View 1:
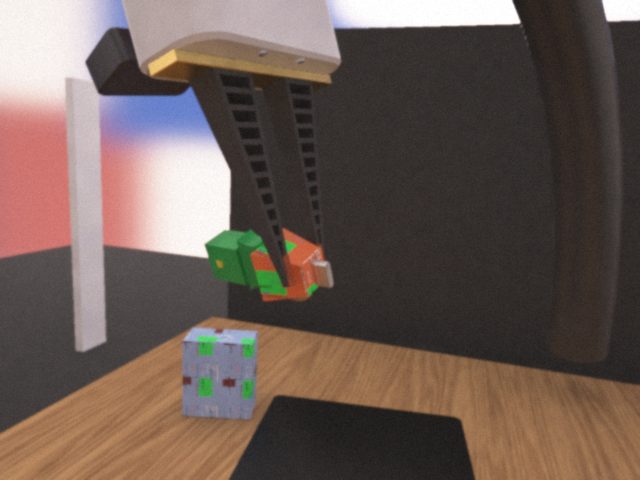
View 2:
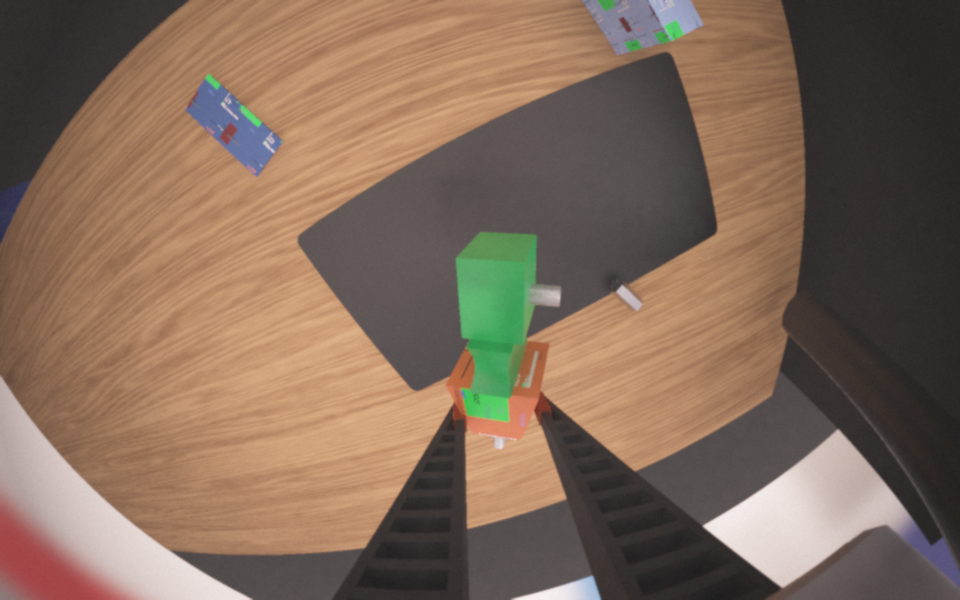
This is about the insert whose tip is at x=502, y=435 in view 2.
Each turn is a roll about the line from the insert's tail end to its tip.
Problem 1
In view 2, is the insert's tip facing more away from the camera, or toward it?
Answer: away

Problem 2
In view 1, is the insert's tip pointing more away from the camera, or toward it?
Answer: toward

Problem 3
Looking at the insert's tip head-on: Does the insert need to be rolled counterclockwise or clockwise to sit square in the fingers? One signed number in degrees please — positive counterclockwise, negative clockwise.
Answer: -19
